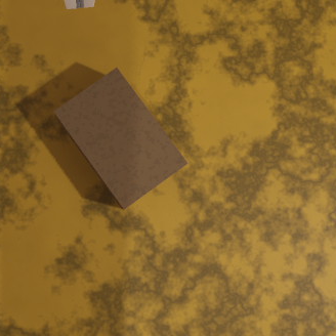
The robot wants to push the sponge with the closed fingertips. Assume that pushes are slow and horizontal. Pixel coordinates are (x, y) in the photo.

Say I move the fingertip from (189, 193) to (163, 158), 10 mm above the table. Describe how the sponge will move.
It slides, and turns counterclockwise by about 5° (seen from above).
